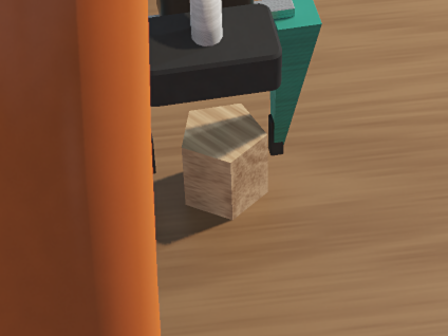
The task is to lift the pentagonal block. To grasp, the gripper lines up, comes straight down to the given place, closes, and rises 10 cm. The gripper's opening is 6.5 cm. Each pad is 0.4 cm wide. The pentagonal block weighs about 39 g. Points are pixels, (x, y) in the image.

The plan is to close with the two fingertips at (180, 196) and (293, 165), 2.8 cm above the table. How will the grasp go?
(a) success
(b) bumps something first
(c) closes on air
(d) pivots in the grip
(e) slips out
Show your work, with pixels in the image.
Way in: clear.
The fingers overlap it by 1.7 cm from their tips.
They meet a corner or a slope.
That's too steep for friction to hold.
Answer: e
